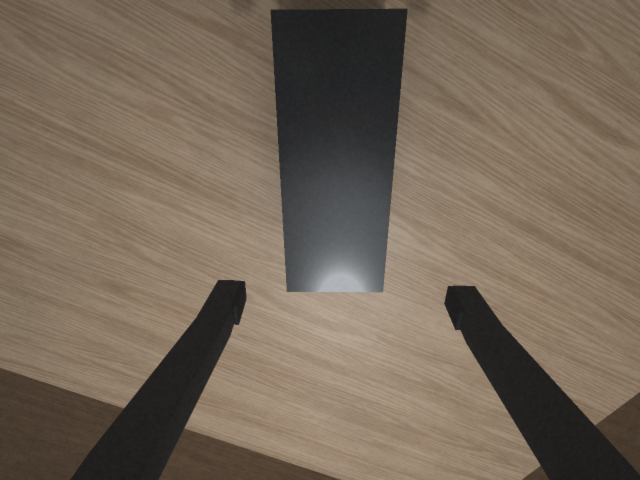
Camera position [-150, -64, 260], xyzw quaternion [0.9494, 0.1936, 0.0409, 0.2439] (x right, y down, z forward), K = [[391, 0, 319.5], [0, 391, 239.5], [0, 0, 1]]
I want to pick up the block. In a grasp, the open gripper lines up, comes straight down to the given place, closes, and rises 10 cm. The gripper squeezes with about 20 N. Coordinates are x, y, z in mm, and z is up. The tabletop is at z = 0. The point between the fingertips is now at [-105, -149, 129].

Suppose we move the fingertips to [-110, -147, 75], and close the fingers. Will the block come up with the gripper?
No

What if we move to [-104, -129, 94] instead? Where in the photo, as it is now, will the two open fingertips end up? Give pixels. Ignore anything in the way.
[274, 214] and [449, 218]

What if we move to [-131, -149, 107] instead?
[200, 241] and [382, 246]

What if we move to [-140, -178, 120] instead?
[156, 299] and [338, 304]

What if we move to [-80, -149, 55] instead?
[309, 229] and [449, 232]
